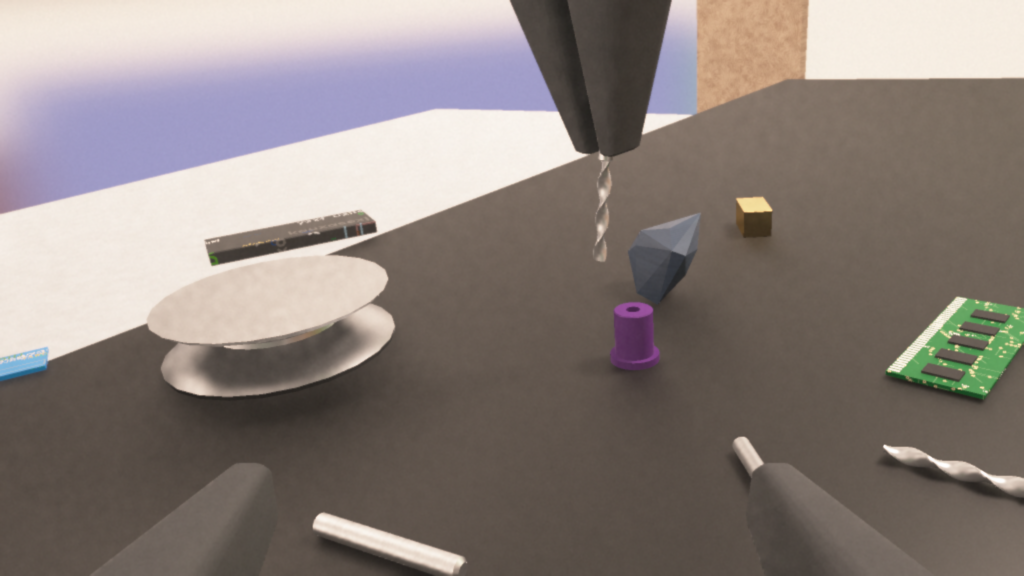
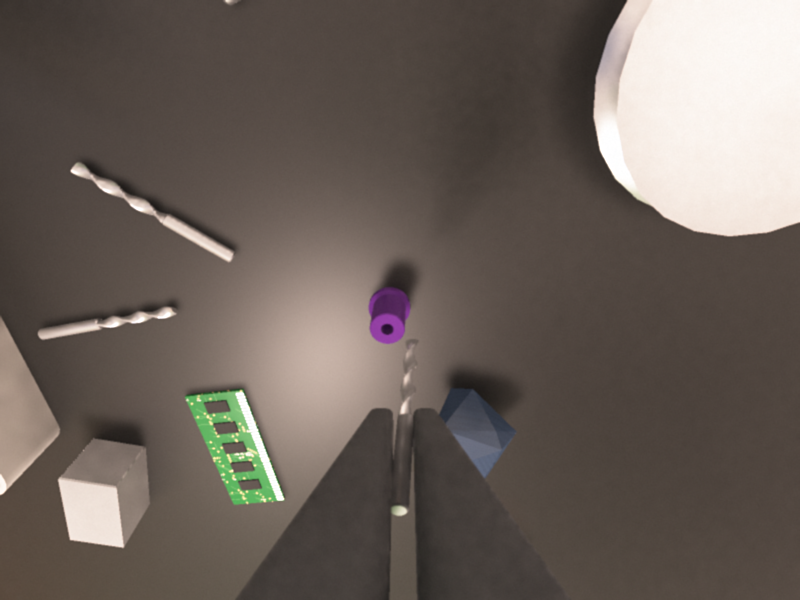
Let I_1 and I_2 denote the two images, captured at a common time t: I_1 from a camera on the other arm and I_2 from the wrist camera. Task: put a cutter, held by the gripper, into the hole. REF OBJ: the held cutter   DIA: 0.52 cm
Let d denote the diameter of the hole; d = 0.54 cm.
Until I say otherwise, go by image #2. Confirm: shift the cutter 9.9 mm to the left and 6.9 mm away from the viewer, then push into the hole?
Not yet. Swing the cutter's back end 2° to the right and 6° toward the viewer, pivoting on its leading end. Then make that move, and slide it straight in.
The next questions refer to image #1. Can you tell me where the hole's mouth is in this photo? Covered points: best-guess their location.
(633, 309)
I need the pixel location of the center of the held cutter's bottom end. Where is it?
(599, 260)
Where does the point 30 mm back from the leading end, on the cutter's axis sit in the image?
(604, 180)
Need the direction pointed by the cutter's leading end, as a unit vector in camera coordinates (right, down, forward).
[-0.03, 0.95, 0.32]
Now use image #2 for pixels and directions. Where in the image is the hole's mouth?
(387, 329)
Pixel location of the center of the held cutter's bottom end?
(412, 341)
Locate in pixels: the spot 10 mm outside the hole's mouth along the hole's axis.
(385, 342)
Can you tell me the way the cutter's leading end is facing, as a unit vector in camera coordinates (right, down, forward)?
[0.07, -0.55, 0.83]
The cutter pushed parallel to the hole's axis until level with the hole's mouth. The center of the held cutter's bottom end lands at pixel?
(412, 316)
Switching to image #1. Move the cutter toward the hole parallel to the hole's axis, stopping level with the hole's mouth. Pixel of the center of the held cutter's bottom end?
(601, 307)
